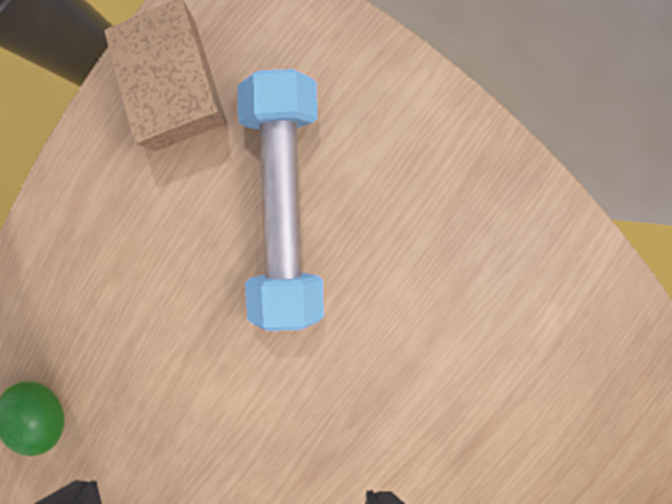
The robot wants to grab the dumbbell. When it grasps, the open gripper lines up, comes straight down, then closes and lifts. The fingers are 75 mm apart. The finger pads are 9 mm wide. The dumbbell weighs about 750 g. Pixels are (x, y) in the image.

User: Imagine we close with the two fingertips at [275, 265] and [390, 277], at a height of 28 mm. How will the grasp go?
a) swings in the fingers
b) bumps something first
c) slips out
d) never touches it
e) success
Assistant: b
